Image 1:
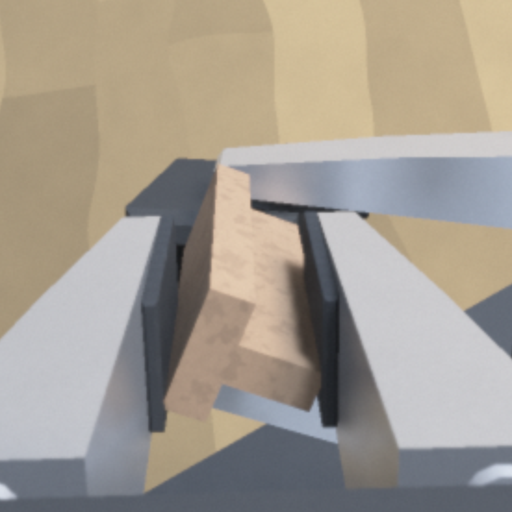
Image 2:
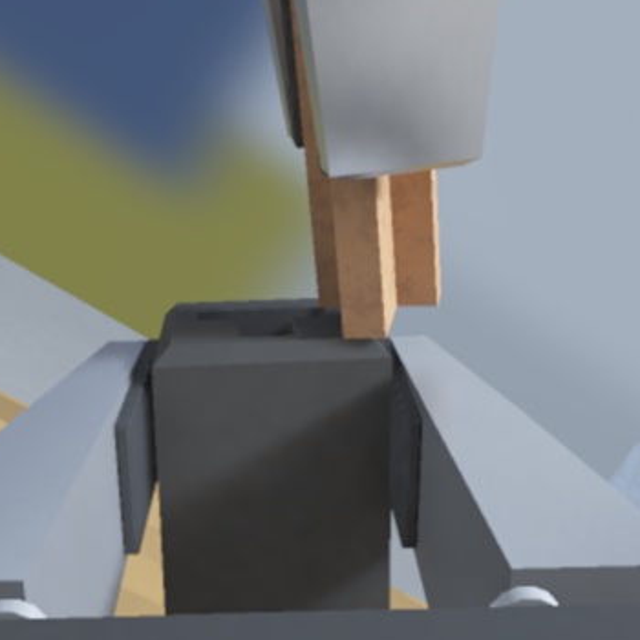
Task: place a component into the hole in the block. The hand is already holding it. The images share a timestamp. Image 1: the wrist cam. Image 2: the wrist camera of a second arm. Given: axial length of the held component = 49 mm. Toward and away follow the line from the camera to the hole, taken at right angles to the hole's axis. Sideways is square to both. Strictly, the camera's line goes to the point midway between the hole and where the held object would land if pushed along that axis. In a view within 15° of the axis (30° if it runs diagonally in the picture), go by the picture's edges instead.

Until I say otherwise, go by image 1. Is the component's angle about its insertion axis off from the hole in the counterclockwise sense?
No.
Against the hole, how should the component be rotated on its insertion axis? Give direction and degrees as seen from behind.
Anticlockwise 19.8°
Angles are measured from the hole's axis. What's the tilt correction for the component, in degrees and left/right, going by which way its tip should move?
9.3° right
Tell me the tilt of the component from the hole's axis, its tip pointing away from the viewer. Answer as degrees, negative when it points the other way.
-2.1
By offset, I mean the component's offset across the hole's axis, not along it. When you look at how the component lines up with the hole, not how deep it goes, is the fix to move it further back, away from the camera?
Yes
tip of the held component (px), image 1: (246, 223)
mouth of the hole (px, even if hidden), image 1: (212, 298)
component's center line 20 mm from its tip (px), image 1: (248, 270)
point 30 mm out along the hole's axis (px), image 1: (178, 371)
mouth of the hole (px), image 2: (263, 319)
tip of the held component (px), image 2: (374, 313)
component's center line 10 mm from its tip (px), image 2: (369, 244)
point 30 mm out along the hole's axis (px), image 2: (258, 104)
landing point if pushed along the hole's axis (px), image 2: (374, 325)
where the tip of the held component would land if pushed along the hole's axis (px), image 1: (247, 220)
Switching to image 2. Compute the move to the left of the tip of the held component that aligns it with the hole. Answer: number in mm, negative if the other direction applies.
15.4
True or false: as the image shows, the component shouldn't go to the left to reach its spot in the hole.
False
